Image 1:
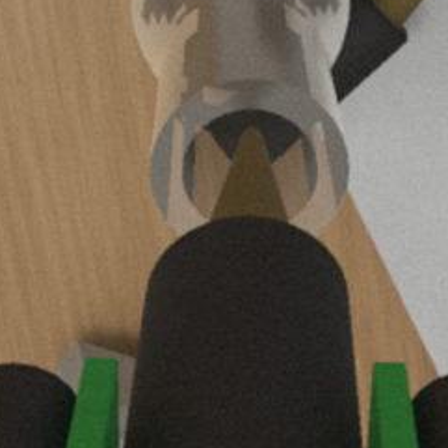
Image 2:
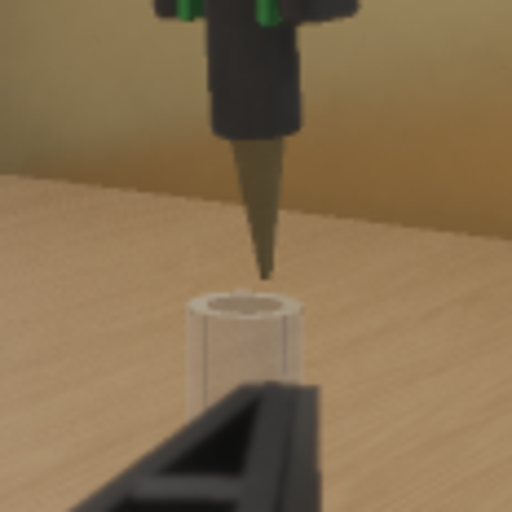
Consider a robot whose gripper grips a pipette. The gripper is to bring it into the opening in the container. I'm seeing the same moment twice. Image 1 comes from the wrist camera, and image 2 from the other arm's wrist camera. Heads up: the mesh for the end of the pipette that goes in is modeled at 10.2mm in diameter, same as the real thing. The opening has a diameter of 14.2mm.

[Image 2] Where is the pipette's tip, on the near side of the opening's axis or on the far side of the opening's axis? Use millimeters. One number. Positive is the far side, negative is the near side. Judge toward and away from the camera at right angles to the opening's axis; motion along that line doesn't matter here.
4.4

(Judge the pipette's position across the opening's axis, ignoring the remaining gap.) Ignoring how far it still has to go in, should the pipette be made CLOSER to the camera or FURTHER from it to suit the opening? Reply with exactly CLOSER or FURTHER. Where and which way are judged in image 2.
CLOSER

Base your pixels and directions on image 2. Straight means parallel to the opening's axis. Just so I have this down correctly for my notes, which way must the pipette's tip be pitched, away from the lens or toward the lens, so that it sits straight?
Toward

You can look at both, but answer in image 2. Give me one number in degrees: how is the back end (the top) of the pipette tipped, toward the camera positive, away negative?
+2°

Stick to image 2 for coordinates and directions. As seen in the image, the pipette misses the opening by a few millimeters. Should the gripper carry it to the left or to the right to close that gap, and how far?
To the left, 3.6 mm

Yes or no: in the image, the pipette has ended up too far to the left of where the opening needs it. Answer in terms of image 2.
No

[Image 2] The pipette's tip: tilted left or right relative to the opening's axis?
Right
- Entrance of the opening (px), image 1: [250, 172]
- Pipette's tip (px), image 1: [251, 136]
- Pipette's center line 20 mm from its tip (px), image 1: [248, 247]
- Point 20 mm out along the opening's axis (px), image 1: [255, 268]
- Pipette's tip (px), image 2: [266, 279]
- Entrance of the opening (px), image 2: [245, 304]
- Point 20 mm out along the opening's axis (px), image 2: [247, 196]
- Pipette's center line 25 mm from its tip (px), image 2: [258, 145]
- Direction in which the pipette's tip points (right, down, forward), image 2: [0.04, 0.96, 0.27]
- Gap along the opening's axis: 3.8 mm
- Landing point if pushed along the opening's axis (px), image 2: [265, 299]
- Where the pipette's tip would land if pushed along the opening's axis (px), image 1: [251, 121]

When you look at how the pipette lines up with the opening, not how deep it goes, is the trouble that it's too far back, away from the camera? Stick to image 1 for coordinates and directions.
No
